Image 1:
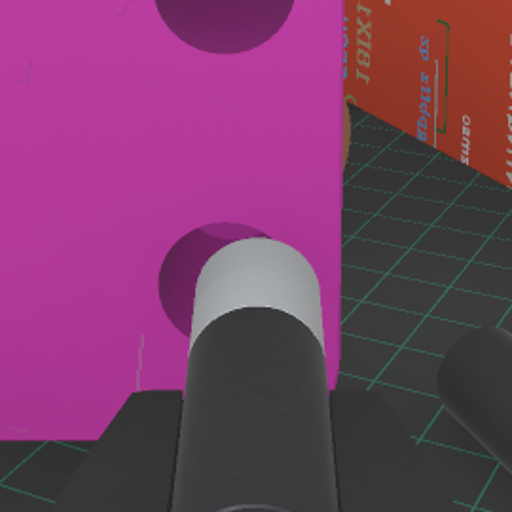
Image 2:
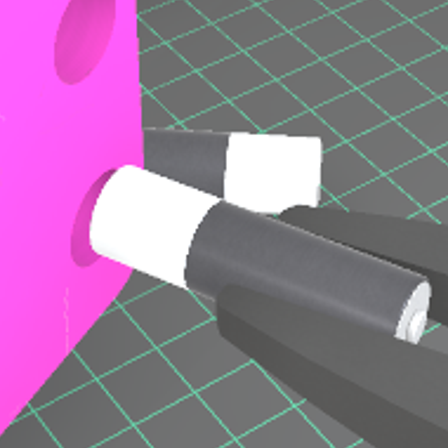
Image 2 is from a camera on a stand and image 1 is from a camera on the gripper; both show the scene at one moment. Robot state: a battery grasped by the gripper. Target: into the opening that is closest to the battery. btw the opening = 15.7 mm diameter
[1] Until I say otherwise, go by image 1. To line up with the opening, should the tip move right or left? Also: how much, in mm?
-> 4 mm left
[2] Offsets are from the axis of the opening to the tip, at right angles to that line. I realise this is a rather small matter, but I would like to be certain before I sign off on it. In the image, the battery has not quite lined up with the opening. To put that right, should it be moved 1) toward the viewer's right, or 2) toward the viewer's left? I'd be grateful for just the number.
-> 2
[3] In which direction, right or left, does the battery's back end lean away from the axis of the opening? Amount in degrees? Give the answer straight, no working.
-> 0°
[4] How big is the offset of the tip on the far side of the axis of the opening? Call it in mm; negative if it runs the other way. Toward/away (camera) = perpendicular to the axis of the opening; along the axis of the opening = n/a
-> 1
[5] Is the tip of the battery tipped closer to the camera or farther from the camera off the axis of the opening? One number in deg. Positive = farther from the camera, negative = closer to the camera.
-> 0
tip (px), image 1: [257, 294]
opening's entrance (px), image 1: [226, 285]
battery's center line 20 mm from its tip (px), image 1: [256, 386]
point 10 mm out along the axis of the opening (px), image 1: [223, 328]
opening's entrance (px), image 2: [99, 218]
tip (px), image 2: [113, 208]
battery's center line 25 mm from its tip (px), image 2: [256, 264]
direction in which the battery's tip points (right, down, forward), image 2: [-0.88, -0.28, 0.38]
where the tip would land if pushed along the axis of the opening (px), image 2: [112, 208]
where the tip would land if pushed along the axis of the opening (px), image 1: [257, 293]
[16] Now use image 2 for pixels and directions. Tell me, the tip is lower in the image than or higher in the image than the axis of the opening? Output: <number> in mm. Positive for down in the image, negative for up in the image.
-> -2
